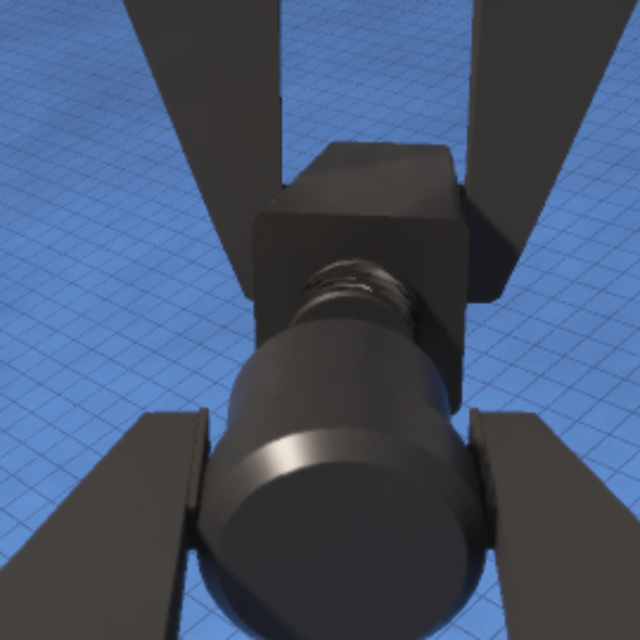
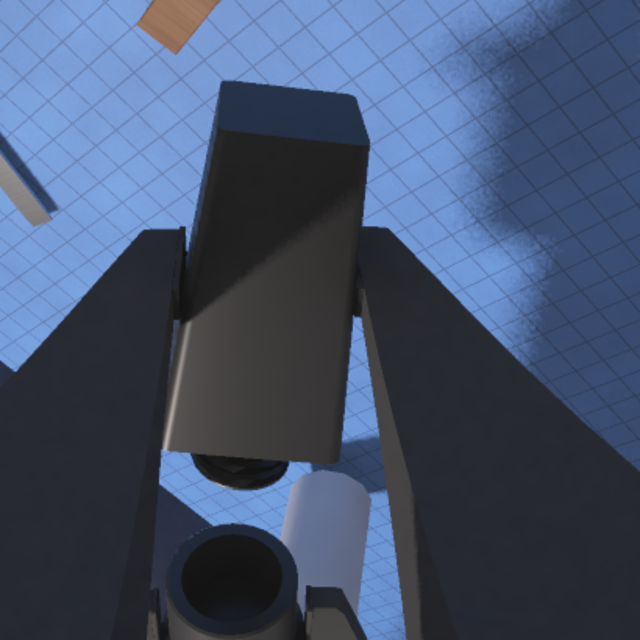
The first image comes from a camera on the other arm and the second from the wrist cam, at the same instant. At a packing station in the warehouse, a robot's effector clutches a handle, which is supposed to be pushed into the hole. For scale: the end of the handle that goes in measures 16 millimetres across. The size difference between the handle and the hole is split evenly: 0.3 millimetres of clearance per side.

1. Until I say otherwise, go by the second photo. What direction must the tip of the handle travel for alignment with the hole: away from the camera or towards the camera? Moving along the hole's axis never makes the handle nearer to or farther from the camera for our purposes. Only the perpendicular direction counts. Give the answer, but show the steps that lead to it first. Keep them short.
The second photo: tip at (240, 457), hole at (231, 576)
The first photo: tip at (349, 354), hole at (338, 413)
Let g be the gap along the axis, d the offset away from the second photo's camera, and s the offset to the right in the second photo
s ≈ 1.7 mm
In the second photo it looks 17.2 mm out along the axis: 0.59 g + 0.81 d - 0.01 s = 17.2
In the first photo it looks 6.7 mm out along the axis: 0.53 g - 0.85 d - 0.05 s = 6.7
Solving: g = 21.6 mm, d = 5.5 mm
Answer: Towards
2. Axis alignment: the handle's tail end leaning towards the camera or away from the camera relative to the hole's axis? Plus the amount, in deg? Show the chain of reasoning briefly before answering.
Tip at (240, 457)
50 mm back along its center line: (283, 166)
If it were straight, that would be at (236, 180)
The difference has a component of 18.1 px away from the camera
At about 3.87 px/mm, that's 18.1 / 3.87 = 4.7 mm
Its tail end leans asin(4.7 / 50) = 5° that way, so its tip points towards the camera
Answer: 5 degrees away
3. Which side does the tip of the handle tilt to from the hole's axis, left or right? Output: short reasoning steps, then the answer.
Tip at (240, 457)
50 mm back along its center line: (283, 166)
If it were straight, that would be at (236, 180)
The difference has a component of 48.6 px right
At about 7.75 px/mm, that's 48.6 / 7.75 = 6.3 mm
Its tail end leans asin(6.3 / 50) = 7° that way, so its tip points left
Answer: Left
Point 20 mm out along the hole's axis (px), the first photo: (336, 319)
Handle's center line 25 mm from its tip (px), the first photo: (368, 278)
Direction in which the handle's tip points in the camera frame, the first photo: [-0.12, 0.42, -0.90]
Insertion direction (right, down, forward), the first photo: [0.00, 0.51, -0.86]
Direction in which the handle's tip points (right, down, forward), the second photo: [-0.13, 0.88, 0.45]
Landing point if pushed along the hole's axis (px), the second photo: (241, 547)
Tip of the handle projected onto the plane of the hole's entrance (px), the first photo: (353, 460)
